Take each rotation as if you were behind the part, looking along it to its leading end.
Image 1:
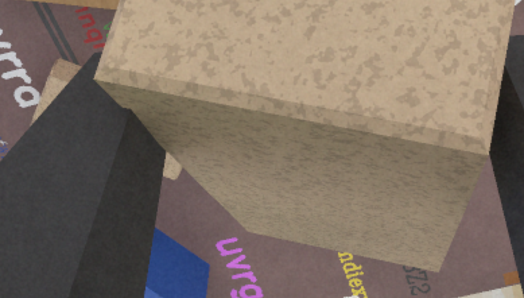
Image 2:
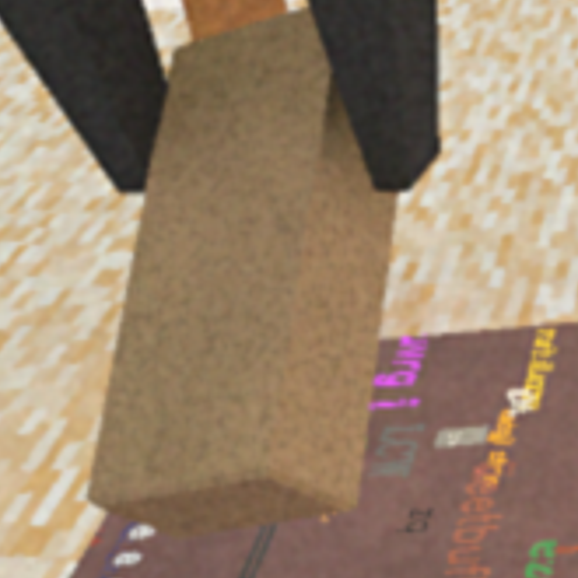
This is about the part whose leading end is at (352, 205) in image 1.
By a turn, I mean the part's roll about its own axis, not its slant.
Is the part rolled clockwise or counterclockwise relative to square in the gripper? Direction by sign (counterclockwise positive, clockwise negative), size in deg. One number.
-15.1
